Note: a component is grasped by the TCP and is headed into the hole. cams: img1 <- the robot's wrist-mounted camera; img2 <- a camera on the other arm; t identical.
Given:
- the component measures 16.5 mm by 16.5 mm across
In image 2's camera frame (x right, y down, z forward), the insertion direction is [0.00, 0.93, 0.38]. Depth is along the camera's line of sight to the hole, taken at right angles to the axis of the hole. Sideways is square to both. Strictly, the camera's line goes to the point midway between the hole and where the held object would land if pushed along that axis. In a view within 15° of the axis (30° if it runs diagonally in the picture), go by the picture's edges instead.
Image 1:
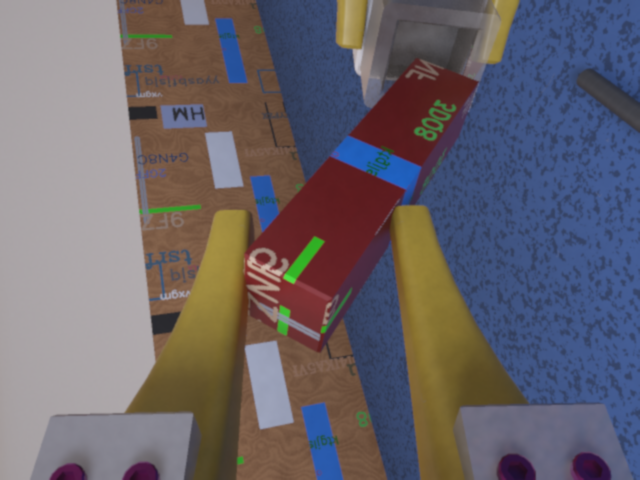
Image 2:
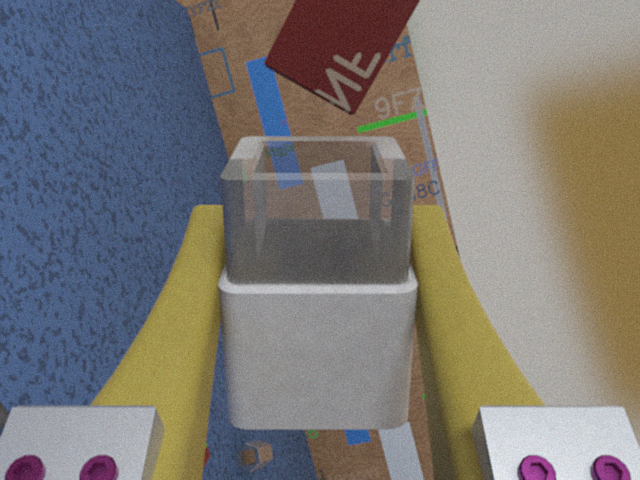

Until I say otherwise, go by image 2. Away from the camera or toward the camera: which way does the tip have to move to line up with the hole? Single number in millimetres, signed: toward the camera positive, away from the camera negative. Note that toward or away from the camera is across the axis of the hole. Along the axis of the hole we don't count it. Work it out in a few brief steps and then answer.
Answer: Image 2: tip at (308, 86), hole at (317, 155)
Image 1: tip at (439, 97), hole at (429, 64)
Let g be the gap along the axis, d the offset away from image 2's camera, and s the offset to the right in image 2
s ≈ -1.5 mm
In image 2 it looks 11.8 mm out along the axis: 0.97 g + 0.25 d = 11.8
In image 1 it looks 8.5 mm out along the axis: 0.52 g + 0.75 d - 0.4 s = 8.5
Solving: g = 11.5 mm, d = 2.6 mm
Answer: 2.6

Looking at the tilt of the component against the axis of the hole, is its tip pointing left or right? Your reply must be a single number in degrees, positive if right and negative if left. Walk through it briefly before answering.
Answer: Tip at (308, 86)
10 mm back along its center line: (337, 32)
If it were straight, that would be at (308, 24)
The difference has a component of 29.4 px right
At about 6.01 px/mm, that's 29.4 / 6.01 = 4.9 mm
Its rear end leans asin(4.9 / 10) = 29° that way, so its tip points left
Answer: -29

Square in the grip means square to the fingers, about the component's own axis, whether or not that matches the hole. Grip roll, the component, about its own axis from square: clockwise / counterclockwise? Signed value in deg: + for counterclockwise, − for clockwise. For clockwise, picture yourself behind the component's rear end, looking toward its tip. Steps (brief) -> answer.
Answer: Across its tip, its midline runs from (269, 63) to (347, 108)
Square in the fingers, that would run from (269, 64) to (346, 106)
So it's rolled about 9° clockwise
Answer: -9

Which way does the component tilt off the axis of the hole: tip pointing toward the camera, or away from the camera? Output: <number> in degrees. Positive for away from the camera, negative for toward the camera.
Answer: -2

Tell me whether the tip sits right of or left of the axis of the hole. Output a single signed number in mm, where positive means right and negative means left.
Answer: -1.5

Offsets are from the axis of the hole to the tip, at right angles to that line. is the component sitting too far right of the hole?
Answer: no
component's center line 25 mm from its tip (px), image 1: (401, 147)
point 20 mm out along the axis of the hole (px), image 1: (441, 106)
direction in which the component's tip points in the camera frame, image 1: [0.48, -0.61, 0.63]
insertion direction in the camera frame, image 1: [-0.01, -0.72, 0.69]
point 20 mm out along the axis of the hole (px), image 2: (317, 34)
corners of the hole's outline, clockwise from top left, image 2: (263, 141), (371, 141), (383, 171), (252, 171)
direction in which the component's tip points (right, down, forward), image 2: [-0.49, 0.82, 0.30]
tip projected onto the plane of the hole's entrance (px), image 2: (309, 151)
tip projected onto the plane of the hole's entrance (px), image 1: (432, 73)

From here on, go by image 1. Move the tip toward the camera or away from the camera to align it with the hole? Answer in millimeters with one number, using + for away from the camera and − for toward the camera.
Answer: -3.0
